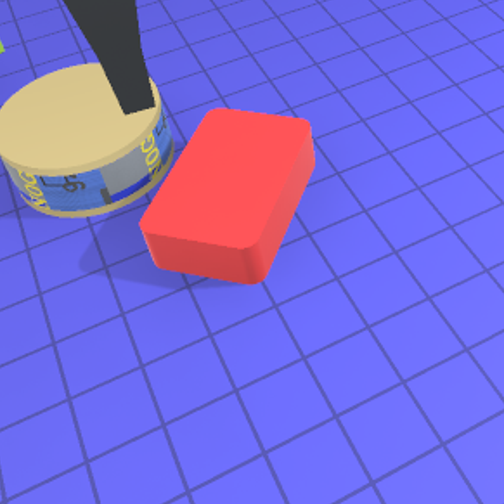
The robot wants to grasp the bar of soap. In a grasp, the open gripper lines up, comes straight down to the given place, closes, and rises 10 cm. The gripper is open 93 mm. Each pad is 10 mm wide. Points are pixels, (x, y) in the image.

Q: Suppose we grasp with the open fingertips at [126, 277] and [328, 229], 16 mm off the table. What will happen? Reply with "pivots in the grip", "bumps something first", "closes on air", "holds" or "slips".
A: slips
